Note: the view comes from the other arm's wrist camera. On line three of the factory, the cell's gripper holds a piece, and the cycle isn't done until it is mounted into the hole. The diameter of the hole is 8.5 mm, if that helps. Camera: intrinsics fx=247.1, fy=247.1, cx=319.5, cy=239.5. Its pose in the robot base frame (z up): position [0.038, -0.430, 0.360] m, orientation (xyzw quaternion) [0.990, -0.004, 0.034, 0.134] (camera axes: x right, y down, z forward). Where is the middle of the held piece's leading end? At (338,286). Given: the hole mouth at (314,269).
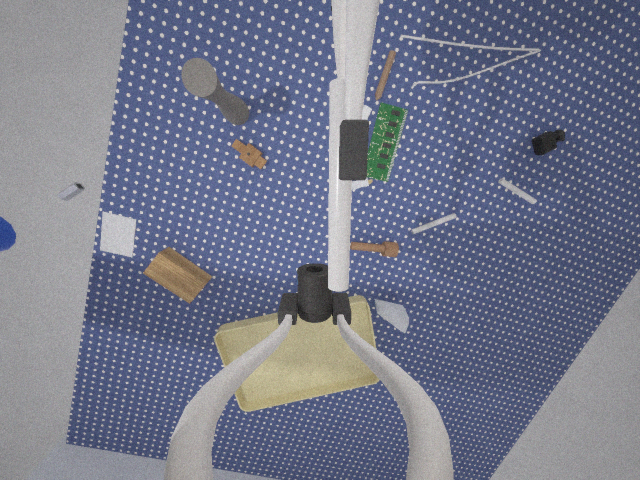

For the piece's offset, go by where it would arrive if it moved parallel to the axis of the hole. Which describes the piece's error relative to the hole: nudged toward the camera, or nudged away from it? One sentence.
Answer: It's nudged toward the camera.
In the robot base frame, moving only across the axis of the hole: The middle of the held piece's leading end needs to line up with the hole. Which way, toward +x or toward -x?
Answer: -x
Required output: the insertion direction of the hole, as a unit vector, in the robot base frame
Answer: [0.00, -1.00, 0.02]
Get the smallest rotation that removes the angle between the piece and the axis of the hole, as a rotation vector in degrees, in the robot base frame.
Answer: [0, 0, 0]
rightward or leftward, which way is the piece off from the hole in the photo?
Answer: rightward
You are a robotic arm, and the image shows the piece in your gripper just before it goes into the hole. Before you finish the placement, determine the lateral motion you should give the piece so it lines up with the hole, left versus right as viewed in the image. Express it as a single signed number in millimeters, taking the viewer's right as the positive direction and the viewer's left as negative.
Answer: -9.8 mm
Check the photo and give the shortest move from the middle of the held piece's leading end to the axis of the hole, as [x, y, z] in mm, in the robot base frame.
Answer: [-7.6, -0.4, -24.9]
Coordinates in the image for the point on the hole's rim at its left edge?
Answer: (305,268)
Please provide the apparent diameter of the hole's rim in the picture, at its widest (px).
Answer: 18
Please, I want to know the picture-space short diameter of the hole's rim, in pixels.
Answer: 6
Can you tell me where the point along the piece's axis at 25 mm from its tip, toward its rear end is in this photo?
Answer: (339,221)
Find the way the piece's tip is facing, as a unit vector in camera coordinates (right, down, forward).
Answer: [0.00, 0.97, 0.25]
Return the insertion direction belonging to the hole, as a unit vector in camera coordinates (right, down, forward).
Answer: [0.00, 0.97, 0.25]
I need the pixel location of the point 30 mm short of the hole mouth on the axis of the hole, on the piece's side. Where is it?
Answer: (314,205)
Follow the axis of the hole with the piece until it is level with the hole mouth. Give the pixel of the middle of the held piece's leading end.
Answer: (338,292)
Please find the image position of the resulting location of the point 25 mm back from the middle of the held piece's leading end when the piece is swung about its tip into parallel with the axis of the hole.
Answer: (339,221)
